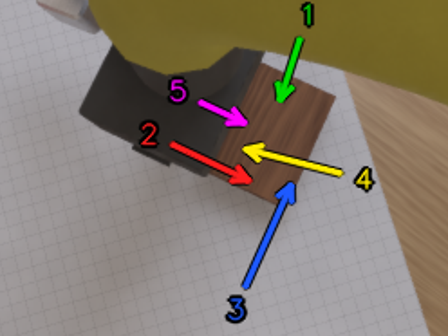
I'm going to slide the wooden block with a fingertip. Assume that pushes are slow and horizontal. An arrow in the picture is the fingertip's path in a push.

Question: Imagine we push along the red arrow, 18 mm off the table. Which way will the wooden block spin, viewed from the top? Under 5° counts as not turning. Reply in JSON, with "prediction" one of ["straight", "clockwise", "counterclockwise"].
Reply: {"prediction": "counterclockwise"}
